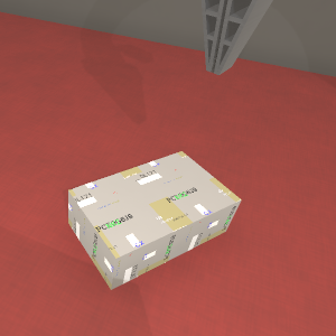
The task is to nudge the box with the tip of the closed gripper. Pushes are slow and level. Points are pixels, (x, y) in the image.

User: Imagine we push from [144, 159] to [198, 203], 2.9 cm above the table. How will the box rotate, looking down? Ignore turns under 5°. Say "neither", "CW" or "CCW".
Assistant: CW

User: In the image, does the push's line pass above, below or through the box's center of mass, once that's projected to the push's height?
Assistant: Above it

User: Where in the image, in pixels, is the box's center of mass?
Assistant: [150, 211]
